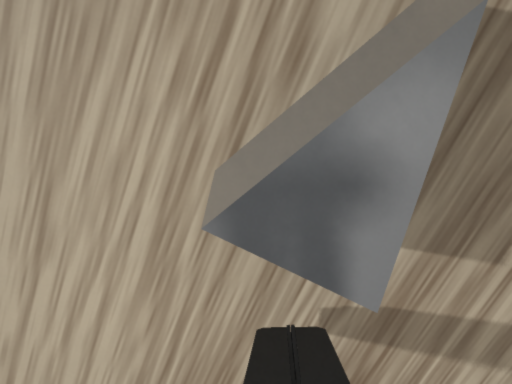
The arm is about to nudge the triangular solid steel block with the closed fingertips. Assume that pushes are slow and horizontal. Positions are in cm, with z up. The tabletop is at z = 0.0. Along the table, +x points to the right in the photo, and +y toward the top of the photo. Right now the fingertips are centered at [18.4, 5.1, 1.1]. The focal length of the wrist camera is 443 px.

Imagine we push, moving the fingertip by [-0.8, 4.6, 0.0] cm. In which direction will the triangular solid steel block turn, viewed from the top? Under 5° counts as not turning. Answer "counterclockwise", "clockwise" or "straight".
clockwise

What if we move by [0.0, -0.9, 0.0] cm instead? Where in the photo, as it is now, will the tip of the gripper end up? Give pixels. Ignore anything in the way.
[289, 364]

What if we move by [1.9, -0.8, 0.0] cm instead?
[363, 363]

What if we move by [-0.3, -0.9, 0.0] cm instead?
[275, 365]

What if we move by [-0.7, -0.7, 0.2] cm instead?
[262, 364]
